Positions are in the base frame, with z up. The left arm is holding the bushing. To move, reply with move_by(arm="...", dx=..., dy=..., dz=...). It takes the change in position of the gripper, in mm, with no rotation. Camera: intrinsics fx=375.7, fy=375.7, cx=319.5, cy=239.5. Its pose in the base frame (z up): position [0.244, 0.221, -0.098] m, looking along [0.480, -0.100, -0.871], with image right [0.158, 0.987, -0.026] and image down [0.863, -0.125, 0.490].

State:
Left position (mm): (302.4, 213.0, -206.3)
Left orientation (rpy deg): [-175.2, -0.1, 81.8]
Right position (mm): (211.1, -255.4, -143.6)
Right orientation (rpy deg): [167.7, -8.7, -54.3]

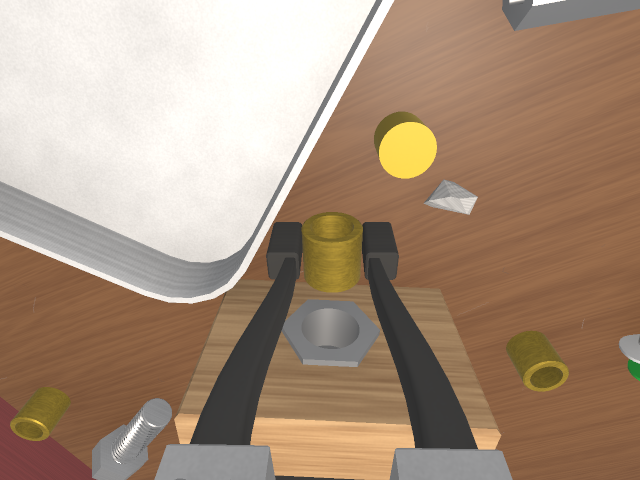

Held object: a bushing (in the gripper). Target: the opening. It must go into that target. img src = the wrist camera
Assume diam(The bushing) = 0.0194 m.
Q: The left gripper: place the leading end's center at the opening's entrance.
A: move_by(arm="left", dx=15.0, dy=-2.7, dz=9.9)
